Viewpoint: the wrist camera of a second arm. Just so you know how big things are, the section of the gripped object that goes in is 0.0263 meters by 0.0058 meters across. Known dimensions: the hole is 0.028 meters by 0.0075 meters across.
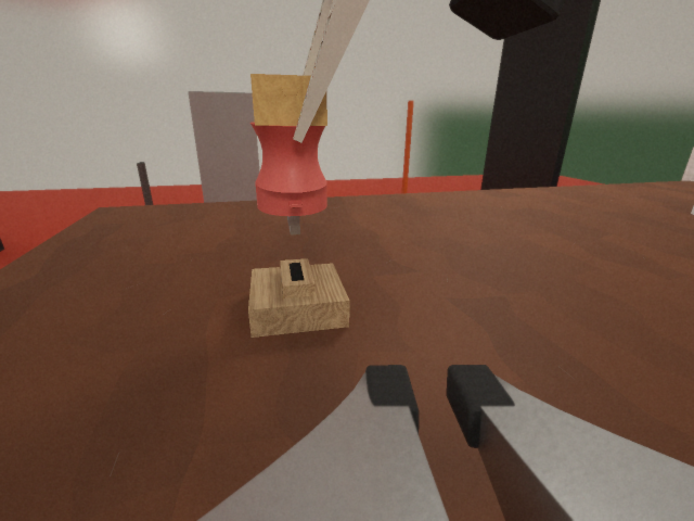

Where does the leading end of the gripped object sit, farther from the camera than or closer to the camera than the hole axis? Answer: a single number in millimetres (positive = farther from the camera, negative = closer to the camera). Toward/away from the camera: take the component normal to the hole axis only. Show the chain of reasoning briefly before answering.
Tip at [293, 227], hole at [296, 271]
Gap along the axis ≈ 26.3 mm
Pushed straight in, it lands at [295, 267]
Its miss has a component of 3.7 px farther from the camera
Scale that way ≈ 0.63 px/mm
Offset = 3.7 / 0.63 = 5.9 mm
So: +5.9
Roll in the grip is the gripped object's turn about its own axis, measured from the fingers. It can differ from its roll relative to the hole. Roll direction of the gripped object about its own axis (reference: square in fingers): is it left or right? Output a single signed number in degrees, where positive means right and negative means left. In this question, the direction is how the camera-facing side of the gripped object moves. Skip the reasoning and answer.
0
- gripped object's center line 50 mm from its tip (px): [289, 141]
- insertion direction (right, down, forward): [-0.01, 0.93, 0.38]
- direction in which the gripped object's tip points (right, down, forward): [-0.02, 0.91, 0.41]
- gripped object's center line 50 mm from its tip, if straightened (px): [289, 141]
